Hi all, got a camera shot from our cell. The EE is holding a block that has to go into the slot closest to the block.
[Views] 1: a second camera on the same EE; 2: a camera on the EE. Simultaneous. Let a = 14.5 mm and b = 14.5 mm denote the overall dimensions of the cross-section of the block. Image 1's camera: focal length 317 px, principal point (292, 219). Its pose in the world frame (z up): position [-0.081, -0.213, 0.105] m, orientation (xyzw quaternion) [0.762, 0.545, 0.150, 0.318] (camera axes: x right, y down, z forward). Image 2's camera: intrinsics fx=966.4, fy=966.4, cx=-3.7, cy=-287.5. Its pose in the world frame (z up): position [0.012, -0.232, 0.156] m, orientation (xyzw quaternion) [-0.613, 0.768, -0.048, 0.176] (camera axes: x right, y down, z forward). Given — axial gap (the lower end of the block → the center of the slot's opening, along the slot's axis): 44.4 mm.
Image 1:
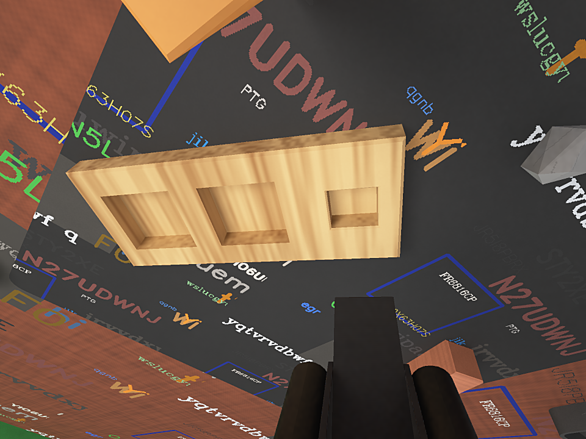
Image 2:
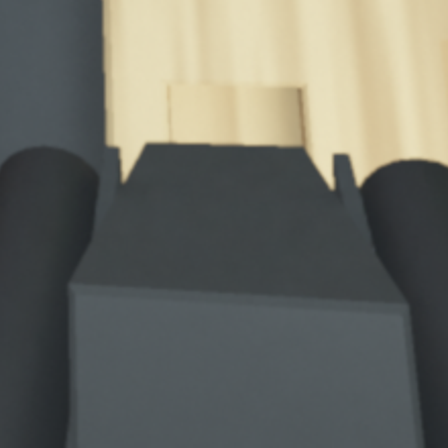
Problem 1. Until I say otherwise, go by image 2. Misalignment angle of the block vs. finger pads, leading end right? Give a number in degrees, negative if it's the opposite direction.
0
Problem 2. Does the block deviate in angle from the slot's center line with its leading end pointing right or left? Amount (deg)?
0 degrees
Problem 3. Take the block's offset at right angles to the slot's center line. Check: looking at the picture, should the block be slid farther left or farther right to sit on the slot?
Farther right
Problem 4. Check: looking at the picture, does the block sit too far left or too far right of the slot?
Too far left
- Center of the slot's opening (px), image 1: (353, 210)
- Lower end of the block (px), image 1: (364, 312)
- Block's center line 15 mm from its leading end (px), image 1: (367, 368)
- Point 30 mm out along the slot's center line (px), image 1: (355, 271)
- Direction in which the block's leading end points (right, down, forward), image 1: [0.12, -0.65, 0.75]
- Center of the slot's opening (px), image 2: (238, 158)
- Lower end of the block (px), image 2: (228, 228)
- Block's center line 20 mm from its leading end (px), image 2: (232, 285)
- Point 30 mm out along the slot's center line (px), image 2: (244, 198)
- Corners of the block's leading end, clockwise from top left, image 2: (145, 140), (303, 145), (318, 323), (152, 312)
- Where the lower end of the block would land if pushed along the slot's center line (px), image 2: (224, 159)
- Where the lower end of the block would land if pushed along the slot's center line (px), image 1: (358, 209)
